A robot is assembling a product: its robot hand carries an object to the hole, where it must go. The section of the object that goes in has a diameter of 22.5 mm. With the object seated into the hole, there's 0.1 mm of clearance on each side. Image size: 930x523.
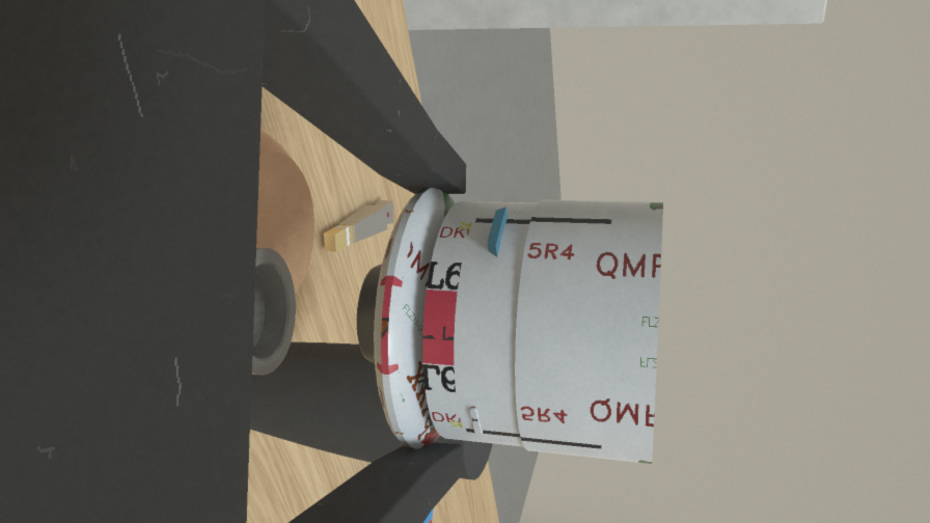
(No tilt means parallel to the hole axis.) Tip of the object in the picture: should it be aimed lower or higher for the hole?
lower

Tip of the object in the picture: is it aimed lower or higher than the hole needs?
higher

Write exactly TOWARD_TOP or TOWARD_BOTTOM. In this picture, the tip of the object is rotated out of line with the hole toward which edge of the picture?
TOWARD_TOP

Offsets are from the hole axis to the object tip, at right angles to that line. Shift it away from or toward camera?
Away
